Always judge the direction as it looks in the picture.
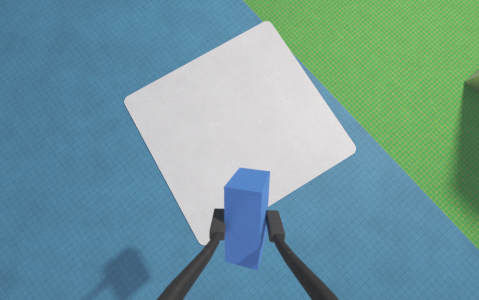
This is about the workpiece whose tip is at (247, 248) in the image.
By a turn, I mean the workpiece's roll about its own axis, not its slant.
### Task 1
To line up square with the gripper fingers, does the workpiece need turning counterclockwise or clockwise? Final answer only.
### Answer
counterclockwise
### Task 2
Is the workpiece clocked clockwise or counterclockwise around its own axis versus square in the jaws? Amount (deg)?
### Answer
clockwise, 16°
